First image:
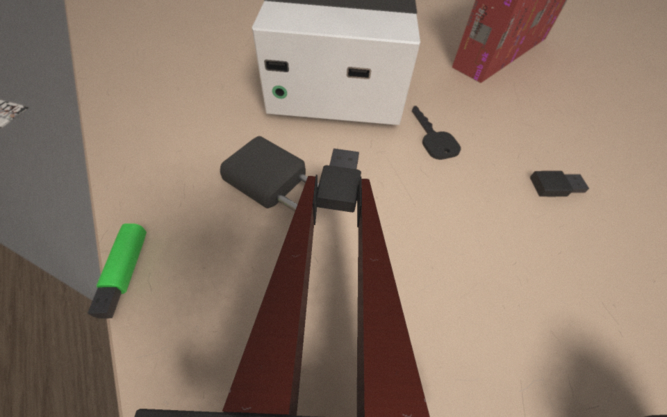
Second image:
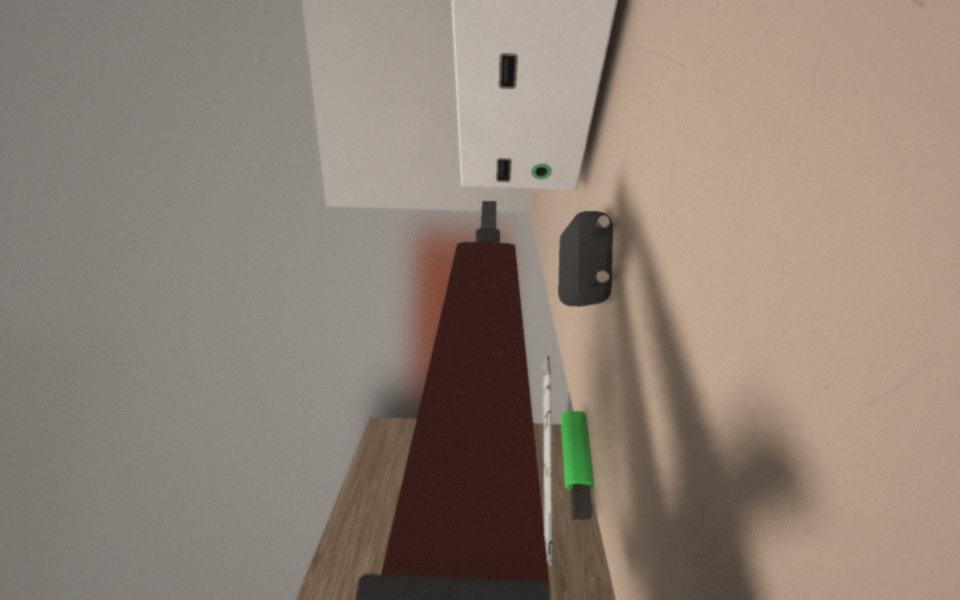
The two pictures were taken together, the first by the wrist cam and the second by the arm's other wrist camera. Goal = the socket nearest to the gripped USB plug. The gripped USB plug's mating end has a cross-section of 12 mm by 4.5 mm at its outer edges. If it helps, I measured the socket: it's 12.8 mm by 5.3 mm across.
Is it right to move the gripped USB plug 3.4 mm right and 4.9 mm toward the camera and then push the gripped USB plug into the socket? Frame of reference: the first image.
No. That move goes the wrong way. Tilt the gripped USB plug's rear end 4.9° right, pivoting on its tip. Move the gripped USB plug 3.4 mm right and 4.9 mm away from the camera. Then slide it straight in.
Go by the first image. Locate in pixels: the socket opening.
(358, 73)
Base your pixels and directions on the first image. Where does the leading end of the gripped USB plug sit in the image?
(346, 153)
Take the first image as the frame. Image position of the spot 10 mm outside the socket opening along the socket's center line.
(358, 82)
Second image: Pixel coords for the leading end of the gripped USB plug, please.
(489, 213)
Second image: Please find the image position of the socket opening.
(508, 71)
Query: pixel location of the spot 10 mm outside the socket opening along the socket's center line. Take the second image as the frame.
(507, 86)
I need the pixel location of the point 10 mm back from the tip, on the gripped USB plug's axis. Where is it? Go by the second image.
(488, 238)
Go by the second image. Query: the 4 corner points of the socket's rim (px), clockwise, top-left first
(501, 55), (515, 55), (513, 86), (500, 86)
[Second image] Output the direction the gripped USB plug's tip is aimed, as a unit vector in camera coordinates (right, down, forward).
[0.03, -0.88, 0.48]
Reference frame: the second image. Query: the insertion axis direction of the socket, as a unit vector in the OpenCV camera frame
[0.04, -0.83, 0.55]
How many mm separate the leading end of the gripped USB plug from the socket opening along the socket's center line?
73.4 mm
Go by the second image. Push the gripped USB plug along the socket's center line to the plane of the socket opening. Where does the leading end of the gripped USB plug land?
(495, 79)
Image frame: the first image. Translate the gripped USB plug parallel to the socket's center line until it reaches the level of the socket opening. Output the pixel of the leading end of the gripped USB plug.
(353, 65)
